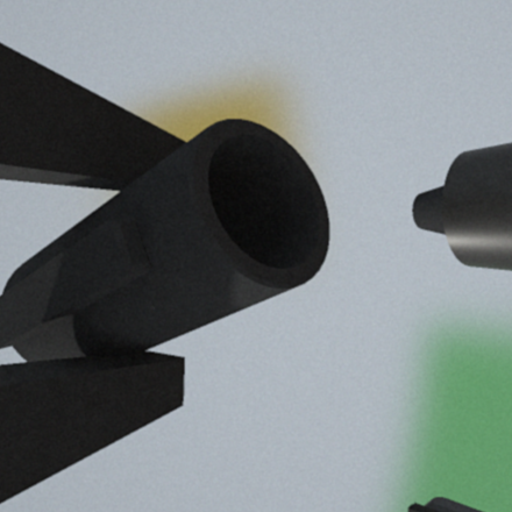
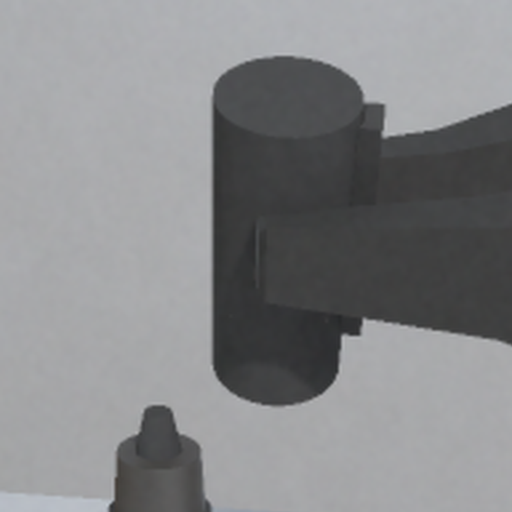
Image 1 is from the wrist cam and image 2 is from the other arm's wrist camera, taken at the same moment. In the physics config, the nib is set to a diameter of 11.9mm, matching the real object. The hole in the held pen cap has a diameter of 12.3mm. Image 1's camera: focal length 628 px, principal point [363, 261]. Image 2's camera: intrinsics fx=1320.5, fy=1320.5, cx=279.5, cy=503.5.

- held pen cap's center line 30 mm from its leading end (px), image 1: [98, 296]
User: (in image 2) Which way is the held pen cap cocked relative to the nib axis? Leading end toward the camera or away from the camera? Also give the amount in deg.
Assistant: away, 18.7 degrees
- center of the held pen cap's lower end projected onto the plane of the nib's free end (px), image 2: [274, 409]
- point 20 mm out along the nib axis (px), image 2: [154, 257]
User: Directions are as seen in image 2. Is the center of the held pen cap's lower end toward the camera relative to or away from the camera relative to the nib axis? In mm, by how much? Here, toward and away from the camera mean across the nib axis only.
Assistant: away, 0.6 mm
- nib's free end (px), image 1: [422, 211]
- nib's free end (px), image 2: [158, 411]
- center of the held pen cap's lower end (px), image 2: [275, 364]
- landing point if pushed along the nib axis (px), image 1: [322, 197]
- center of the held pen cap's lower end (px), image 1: [268, 200]
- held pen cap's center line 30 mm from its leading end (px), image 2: [285, 154]
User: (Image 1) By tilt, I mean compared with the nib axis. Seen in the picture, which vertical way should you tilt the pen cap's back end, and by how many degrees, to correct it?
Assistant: Up, 18.7°
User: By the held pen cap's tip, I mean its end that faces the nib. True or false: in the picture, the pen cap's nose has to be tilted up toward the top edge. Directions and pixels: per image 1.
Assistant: False
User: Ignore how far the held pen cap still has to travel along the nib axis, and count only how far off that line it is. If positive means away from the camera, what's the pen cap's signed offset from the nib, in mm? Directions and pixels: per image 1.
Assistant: -14.5 mm
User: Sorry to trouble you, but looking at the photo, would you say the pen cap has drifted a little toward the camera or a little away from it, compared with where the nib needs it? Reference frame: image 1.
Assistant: toward
